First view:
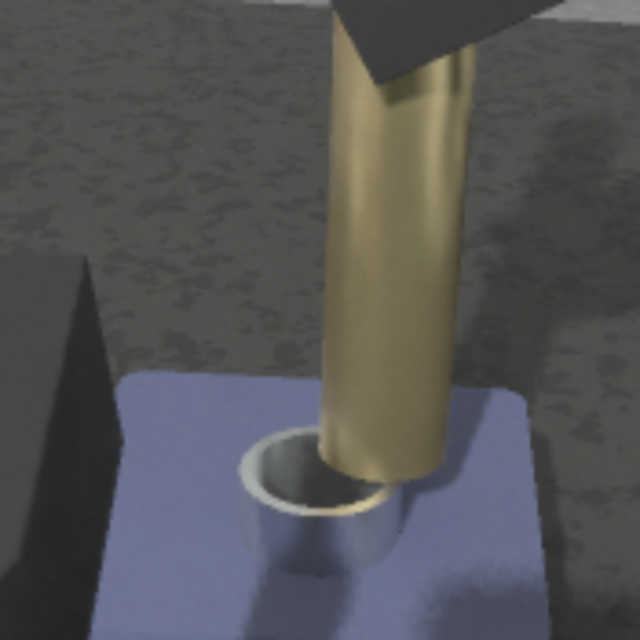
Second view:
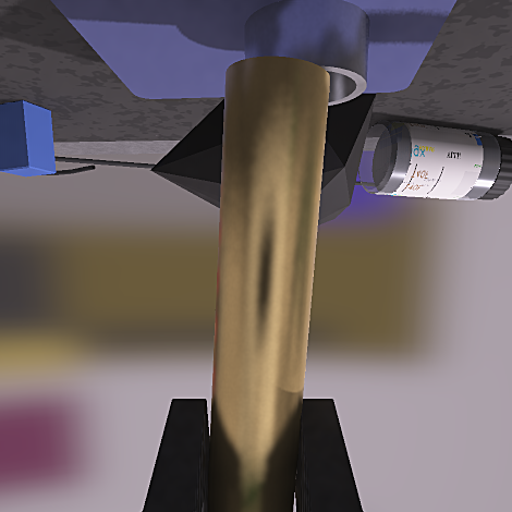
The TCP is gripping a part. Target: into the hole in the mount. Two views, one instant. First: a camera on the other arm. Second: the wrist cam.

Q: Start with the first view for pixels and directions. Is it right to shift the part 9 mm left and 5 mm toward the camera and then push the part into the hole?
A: Not yet. Swing the part's tail end 3° toward the camera, pivoting on its leading end. Then make that move, and slide it straight in.
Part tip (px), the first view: [382, 449]
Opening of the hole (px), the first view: [321, 469]
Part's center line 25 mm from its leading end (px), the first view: [391, 292]
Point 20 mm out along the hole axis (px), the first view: [324, 346]
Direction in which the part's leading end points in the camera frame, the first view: [-0.05, 0.92, 0.40]
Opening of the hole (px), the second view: [305, 89]
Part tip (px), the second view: [277, 77]
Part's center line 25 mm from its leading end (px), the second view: [268, 225]
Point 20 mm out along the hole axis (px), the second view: [302, 199]
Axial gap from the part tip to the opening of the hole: 1 mm
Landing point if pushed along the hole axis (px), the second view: [277, 73]
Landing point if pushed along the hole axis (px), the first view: [382, 453]
